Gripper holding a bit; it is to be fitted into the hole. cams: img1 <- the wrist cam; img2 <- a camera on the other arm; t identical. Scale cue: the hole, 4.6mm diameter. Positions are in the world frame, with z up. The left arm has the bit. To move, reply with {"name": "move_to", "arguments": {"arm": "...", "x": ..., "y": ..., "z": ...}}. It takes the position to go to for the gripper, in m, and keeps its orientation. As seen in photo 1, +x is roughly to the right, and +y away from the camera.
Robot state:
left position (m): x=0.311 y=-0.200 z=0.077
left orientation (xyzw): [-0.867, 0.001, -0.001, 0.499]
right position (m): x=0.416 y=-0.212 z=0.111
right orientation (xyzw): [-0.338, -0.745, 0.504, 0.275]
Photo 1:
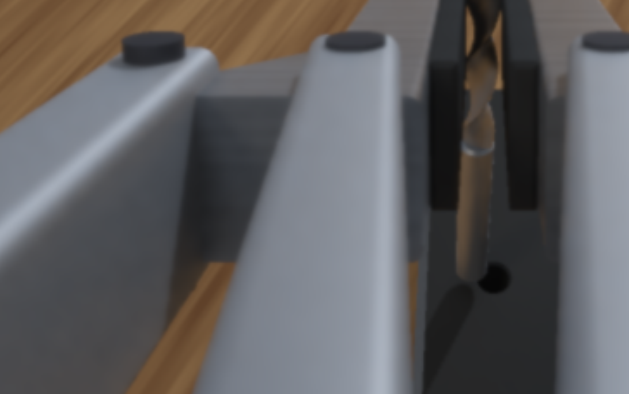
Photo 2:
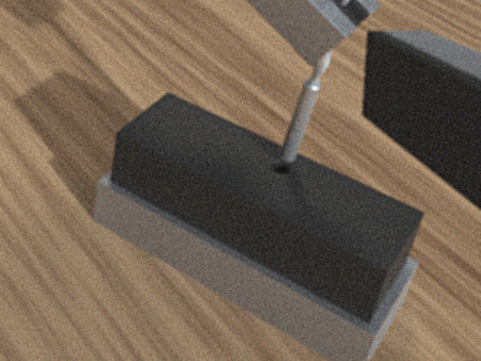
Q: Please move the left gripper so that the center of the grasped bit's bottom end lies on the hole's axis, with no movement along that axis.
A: {"name": "move_to", "arguments": {"arm": "left", "x": 0.314, "y": -0.200, "z": 0.077}}

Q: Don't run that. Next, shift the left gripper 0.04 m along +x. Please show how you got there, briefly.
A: Now at x=0.311 y=-0.200 z=0.077
Move by x=0.040 y=0.000 z=0.000
x: 0.311 + 0.040 = 0.351
y: -0.200 + 0.000 = -0.200
z: 0.077 + 0.000 = 0.077
Final answer: {"name": "move_to", "arguments": {"arm": "left", "x": 0.351, "y": -0.200, "z": 0.077}}
